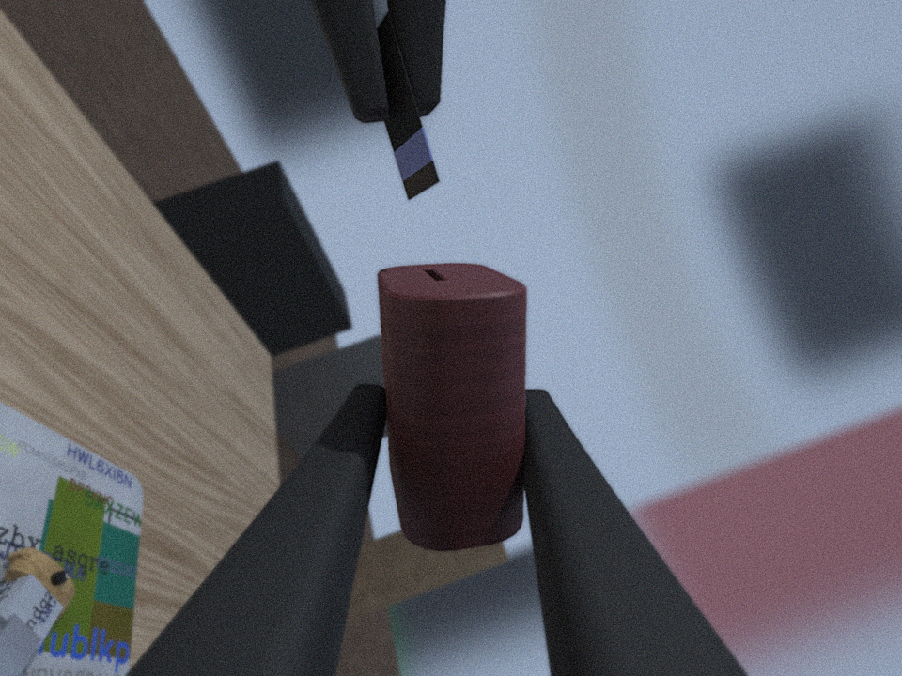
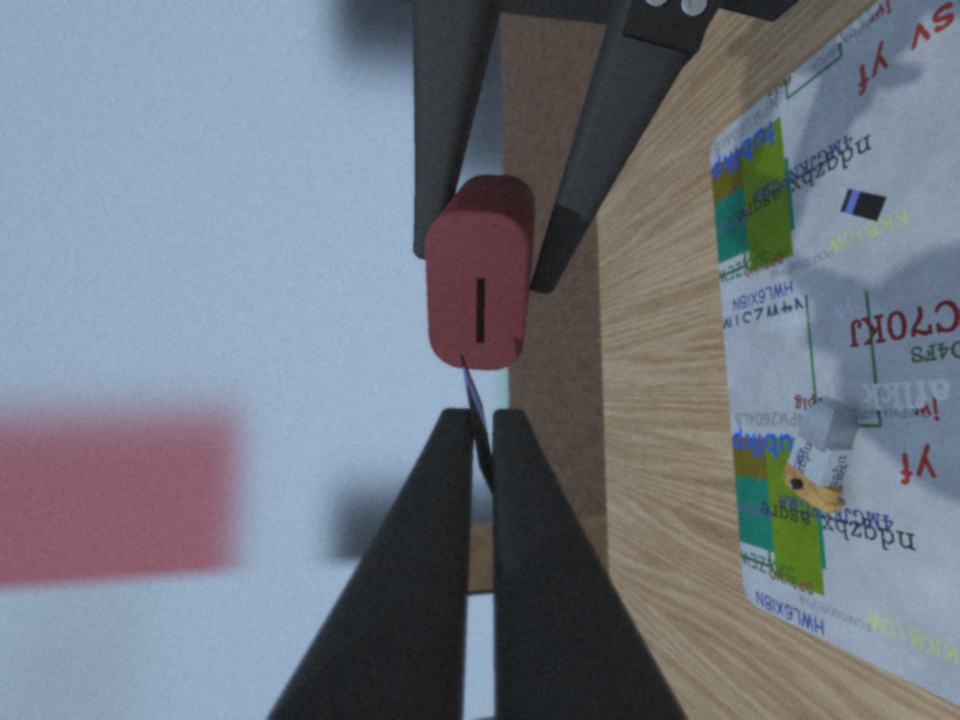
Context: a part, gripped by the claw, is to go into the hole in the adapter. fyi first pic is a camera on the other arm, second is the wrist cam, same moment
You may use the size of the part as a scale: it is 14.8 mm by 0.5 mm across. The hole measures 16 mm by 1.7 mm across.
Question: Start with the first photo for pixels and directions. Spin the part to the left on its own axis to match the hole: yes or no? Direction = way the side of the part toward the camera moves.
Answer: Yes
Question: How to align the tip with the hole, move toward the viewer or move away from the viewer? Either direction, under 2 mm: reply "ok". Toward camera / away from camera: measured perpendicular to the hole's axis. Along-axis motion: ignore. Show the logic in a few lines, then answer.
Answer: The first photo: tip at (423, 191), hole at (434, 273)
The second photo: tip at (471, 380), hole at (480, 312)
Let g be the gap along the axis, d the offset away from the first photo's camera, and s the offset to the right in the first photo
s ≈ -1.5 mm
In the first photo it looks 16.1 mm out along the axis: 0.99 g + 0.15 d = 16.1
In the second photo it looks 14.5 mm out along the axis: 0.42 g + 0.91 d + 0.09 s = 14.5
Solving: g = 14.9 mm, d = 9.2 mm
Answer: Toward
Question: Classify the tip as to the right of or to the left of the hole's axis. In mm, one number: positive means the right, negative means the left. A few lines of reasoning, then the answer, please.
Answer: Tip at (423, 191), hole at (434, 273)
Gap along the axis ≈ 15.0 mm
Pushed straight in, it lands at (425, 267)
Its miss has a component of 7.9 px to the left
Scale that way ≈ 5.09 px/mm
Offset = 7.9 / 5.09 = 1.6 mm
Answer: -1.6
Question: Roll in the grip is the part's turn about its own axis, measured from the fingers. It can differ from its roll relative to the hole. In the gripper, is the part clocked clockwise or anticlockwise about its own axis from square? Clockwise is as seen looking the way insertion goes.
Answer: Anticlockwise
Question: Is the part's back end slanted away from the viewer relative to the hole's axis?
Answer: Yes
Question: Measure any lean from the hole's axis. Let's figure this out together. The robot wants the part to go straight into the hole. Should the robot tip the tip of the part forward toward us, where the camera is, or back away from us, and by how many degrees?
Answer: Back away from us, 7 degrees.
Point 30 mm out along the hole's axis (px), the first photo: (428, 100)
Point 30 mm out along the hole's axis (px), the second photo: (460, 378)
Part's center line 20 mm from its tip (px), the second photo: (483, 449)
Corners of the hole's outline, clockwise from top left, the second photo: (477, 278), (485, 279), (484, 343), (476, 343)
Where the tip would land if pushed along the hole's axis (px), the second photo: (480, 348)
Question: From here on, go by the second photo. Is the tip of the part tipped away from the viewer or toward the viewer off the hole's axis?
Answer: Toward
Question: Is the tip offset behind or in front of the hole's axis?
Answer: Behind
